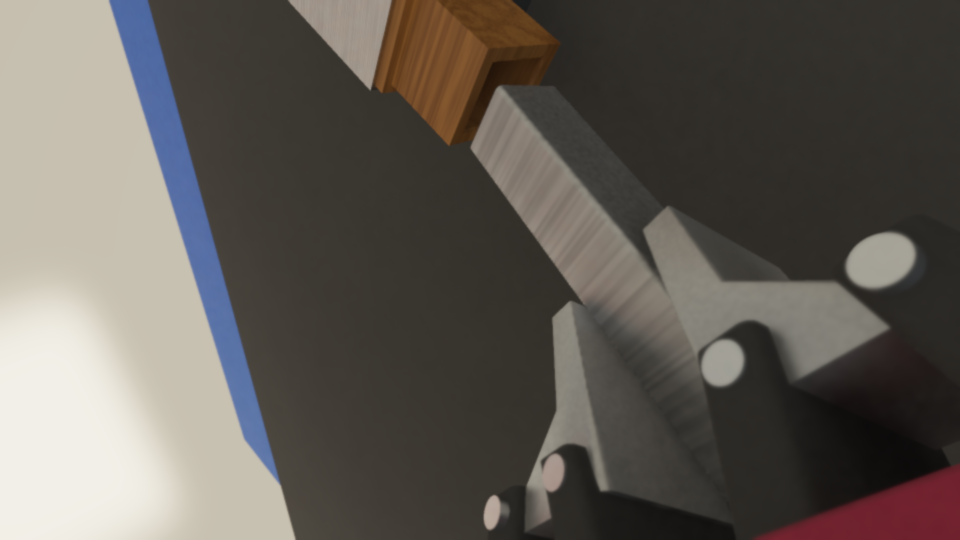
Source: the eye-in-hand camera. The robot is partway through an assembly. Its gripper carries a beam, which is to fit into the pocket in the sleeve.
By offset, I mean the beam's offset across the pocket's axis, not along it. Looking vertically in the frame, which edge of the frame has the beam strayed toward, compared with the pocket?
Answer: The bottom edge
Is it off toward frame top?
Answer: No
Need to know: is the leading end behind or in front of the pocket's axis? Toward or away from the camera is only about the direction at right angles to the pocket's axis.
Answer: in front
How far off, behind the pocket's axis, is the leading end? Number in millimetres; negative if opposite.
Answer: -3.7
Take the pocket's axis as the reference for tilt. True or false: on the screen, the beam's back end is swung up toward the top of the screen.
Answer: False
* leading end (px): (512, 118)
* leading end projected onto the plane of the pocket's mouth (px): (490, 97)
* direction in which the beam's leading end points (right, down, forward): [-0.49, -0.77, 0.40]
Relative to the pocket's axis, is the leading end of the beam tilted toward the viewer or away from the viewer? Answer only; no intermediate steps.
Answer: away
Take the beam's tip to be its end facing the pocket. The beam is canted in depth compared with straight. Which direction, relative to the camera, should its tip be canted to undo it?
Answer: Toward the camera
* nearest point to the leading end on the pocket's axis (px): (526, 115)
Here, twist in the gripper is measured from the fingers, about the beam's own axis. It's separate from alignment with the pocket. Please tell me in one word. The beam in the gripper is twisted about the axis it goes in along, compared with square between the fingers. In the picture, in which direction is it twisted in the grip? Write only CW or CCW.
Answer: CCW
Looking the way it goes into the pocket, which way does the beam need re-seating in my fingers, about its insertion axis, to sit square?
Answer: Clockwise
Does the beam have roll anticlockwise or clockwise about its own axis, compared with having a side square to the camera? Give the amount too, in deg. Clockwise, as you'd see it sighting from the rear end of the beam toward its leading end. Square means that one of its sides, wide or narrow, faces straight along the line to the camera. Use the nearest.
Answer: 36 degrees anticlockwise
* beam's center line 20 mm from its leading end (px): (569, 189)
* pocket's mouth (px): (504, 94)
